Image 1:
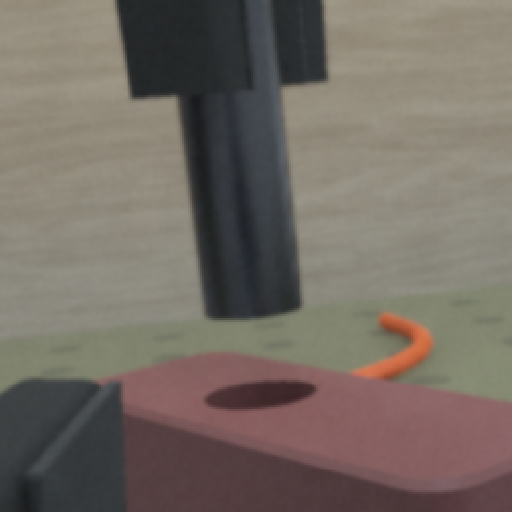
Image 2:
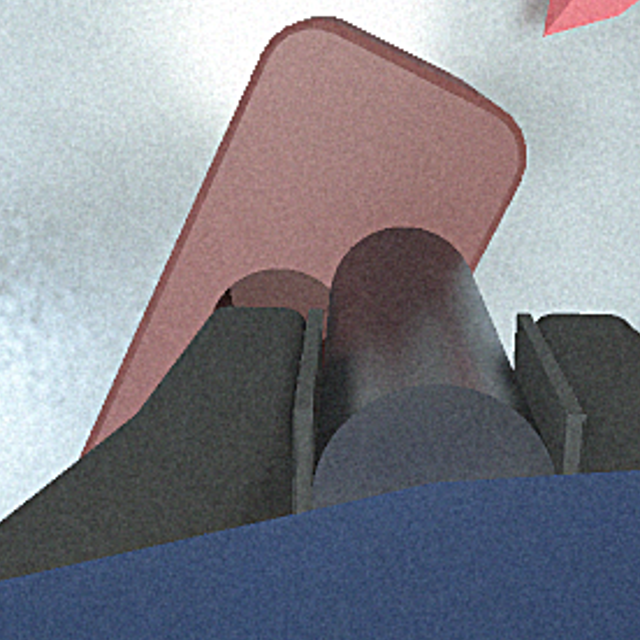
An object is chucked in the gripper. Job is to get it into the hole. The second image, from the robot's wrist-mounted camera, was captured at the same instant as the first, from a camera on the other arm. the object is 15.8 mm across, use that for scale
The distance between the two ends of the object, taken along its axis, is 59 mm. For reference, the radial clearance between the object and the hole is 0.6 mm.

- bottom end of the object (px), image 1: (253,310)
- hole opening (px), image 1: (260,394)
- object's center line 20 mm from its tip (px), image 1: (239,181)
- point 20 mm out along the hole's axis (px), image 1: (245,260)
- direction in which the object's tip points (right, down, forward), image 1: [0.09, 0.95, 0.31]
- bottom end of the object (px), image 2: (402,299)
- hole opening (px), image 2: (279,340)
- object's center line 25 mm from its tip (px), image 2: (412,361)
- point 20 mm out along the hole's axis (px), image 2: (268,389)
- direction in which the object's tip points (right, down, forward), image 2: [0.01, -0.30, 0.95]
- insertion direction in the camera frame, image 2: [0.01, -0.30, 0.95]
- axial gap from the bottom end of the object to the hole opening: 9.9 mm
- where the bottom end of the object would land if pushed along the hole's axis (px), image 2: (399,280)
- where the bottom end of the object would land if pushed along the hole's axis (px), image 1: (260,370)

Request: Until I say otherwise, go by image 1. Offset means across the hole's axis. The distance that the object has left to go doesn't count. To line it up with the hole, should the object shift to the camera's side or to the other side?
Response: the camera's side

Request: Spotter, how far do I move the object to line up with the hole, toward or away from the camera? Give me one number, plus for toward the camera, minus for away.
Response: +15.7 mm
